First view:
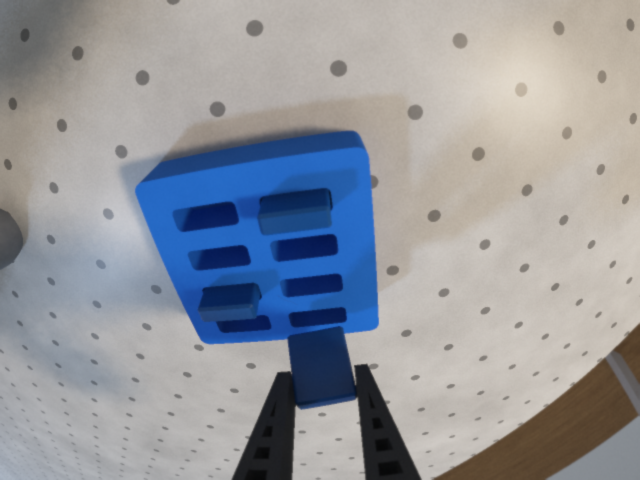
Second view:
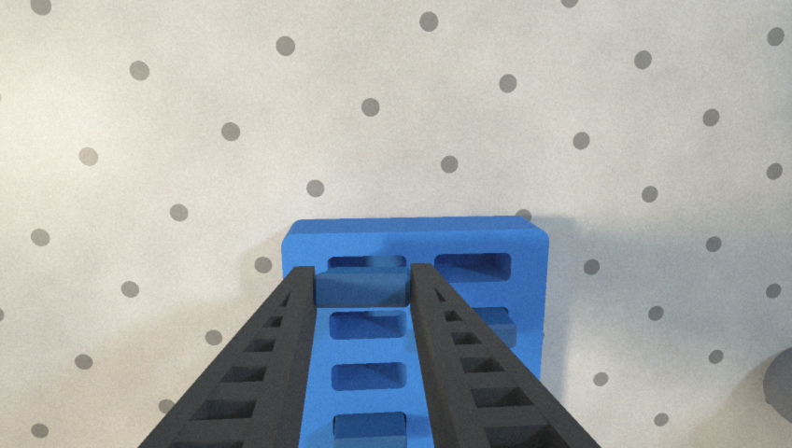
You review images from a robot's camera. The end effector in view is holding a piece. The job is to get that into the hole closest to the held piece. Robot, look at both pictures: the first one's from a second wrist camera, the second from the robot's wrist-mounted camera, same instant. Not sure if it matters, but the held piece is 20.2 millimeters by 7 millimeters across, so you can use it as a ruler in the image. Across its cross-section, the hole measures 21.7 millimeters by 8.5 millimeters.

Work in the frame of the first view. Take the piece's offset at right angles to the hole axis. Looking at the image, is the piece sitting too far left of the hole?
Yes
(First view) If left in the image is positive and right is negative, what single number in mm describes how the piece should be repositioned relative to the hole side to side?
-1.0 mm
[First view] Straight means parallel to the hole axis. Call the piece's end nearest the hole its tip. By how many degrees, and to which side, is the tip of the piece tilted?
8° to the left
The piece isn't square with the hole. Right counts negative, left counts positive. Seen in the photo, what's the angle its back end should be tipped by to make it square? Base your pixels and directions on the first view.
8°
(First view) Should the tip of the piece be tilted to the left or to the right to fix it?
The tip should be tilted to the right.
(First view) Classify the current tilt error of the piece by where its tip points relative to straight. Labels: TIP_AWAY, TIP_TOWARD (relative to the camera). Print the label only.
TIP_TOWARD
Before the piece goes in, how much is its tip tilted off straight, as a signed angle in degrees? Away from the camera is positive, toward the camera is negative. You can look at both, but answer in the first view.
-14°
